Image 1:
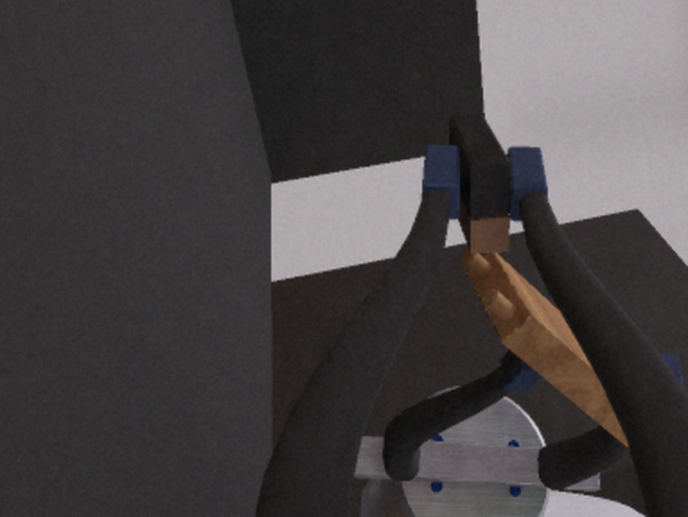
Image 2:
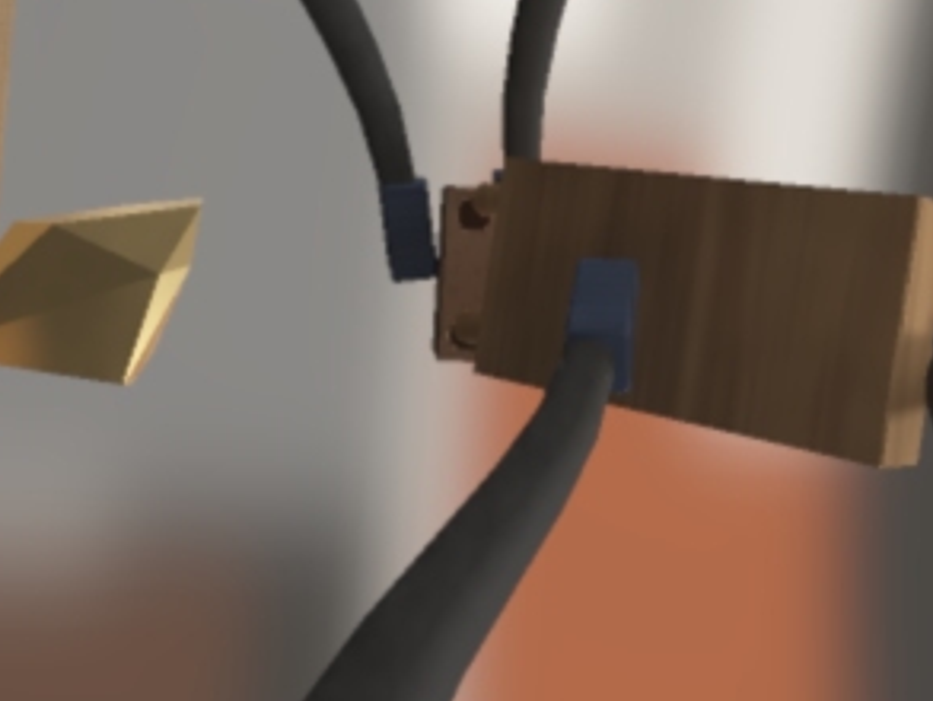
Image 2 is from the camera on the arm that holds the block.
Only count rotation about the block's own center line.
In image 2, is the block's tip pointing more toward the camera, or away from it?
Away
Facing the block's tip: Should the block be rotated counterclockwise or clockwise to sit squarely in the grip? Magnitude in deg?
12° clockwise
